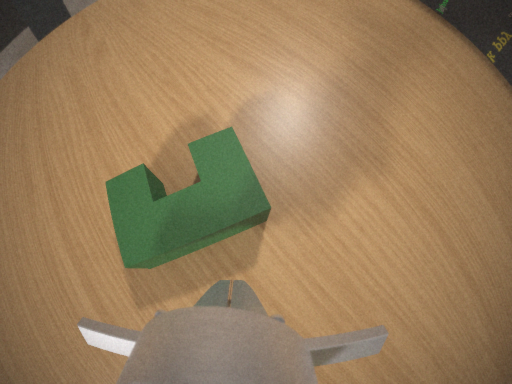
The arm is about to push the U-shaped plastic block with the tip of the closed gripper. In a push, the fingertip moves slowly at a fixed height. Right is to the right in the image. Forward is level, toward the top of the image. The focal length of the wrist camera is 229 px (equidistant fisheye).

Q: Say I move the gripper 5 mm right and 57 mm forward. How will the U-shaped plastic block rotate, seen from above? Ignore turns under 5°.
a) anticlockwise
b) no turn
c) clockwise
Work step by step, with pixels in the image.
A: The push goes from (232, 283) to (242, 179).
In the image, it goes mostly up.
The center of mass is at (187, 206).
The push's line passes right of the center of mass.
Pushing up, right of the center of mass, turns it counterclockwise.
Answer: a

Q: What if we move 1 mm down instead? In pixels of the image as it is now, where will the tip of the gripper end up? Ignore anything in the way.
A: (232, 283)

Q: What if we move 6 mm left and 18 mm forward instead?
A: (221, 248)
